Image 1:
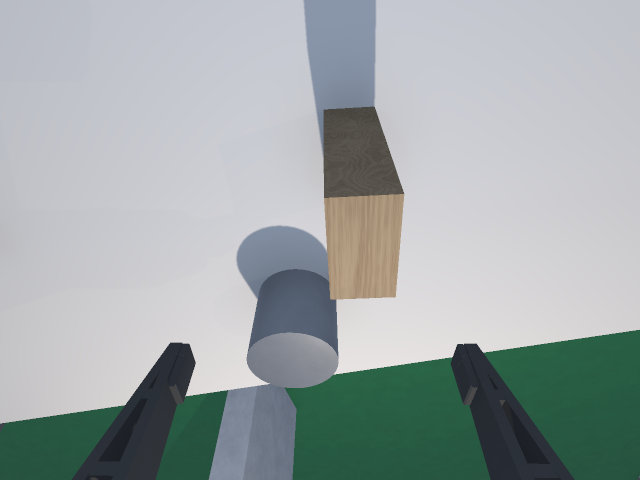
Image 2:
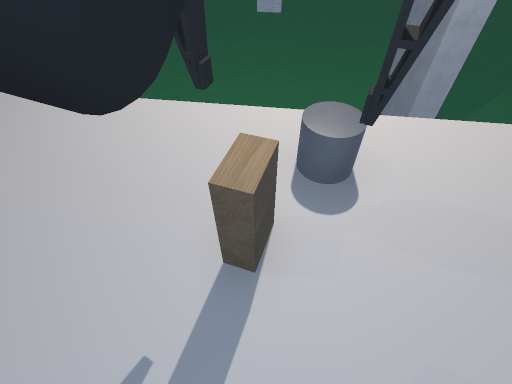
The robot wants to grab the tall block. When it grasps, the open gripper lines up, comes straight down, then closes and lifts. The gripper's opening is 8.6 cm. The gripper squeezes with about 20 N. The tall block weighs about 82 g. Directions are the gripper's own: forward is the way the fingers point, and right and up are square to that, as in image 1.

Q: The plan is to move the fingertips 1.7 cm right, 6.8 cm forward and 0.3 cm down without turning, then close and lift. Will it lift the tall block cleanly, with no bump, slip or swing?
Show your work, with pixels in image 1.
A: Open fingertips: (269, 237) and (449, 237)
Their height above the table: 6.5 cm
Way in: clear.
The fingers overlap it by 3.0 cm from their tips.
Width at the pads: 2.8 cm
Once gripped, the pads press on it head-on.
Weight: about 82 g
Center of mass: (355, 191), 1.5 cm horizontally from the middle of where it's gripped
The pads can hold that.
Answer: Yes.
